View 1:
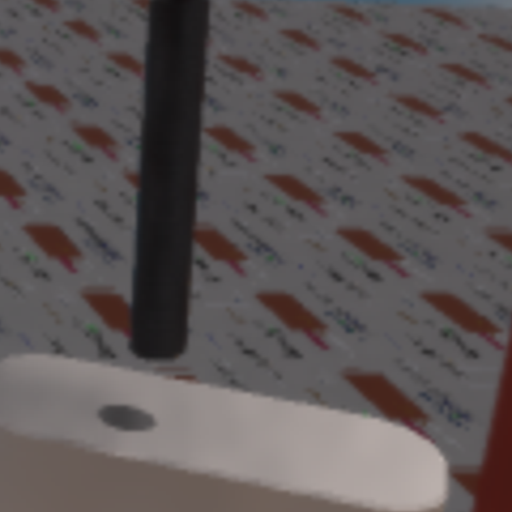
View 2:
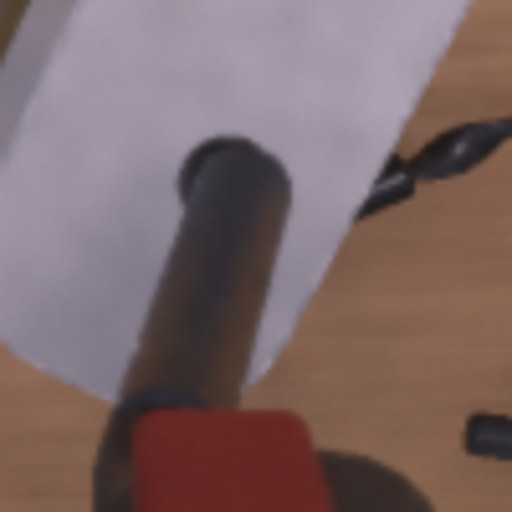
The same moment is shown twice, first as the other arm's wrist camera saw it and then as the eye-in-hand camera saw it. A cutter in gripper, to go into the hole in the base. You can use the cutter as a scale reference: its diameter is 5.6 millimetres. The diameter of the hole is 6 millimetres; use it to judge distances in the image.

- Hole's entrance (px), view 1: [126, 417]
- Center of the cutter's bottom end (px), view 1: [157, 354]
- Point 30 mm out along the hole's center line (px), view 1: [187, 132]
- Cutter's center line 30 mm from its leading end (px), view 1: [176, 46]
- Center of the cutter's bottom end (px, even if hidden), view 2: [244, 189]
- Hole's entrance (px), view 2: [226, 184]
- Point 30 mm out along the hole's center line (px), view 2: [266, 342]
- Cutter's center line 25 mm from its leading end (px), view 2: [190, 363]
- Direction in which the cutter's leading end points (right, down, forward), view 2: [0.17, -0.52, 0.84]
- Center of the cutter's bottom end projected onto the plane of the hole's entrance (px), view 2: [235, 157]
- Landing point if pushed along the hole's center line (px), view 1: [142, 420]

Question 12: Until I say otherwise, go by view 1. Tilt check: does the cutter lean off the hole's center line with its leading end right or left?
Right

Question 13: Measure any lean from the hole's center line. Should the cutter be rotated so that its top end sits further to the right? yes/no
yes

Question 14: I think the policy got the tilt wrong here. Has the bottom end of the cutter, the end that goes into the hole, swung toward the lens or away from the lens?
toward
